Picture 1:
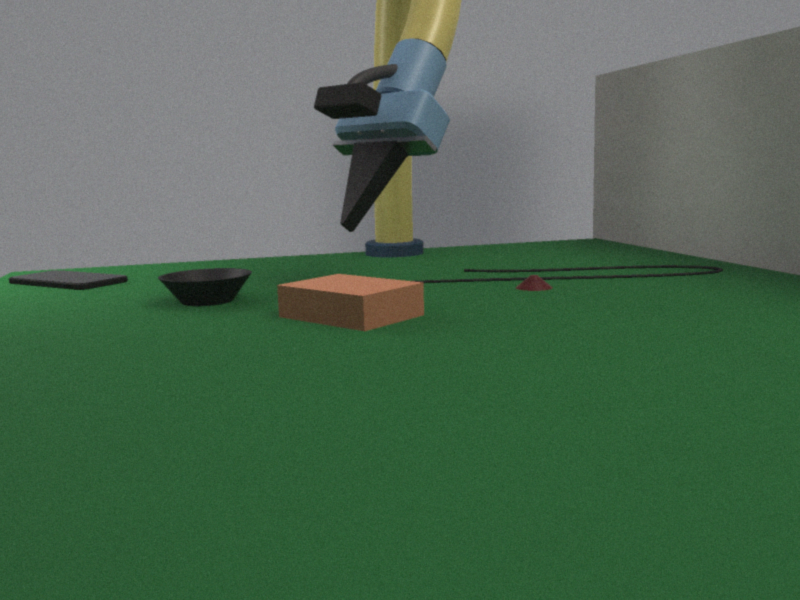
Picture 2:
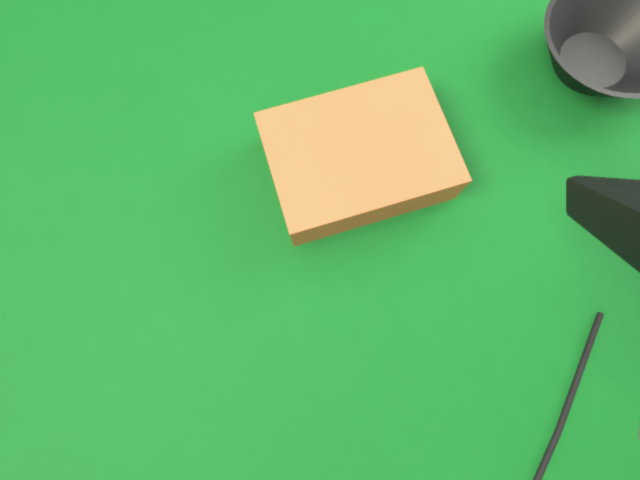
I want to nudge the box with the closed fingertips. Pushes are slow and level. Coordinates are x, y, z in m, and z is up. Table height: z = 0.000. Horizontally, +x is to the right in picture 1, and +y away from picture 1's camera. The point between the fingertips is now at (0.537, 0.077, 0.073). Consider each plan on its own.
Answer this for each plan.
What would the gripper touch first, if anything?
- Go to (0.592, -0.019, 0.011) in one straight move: The box
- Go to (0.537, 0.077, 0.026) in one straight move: Nothing
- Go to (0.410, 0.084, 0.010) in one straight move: The bowl
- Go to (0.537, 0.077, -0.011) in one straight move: The table
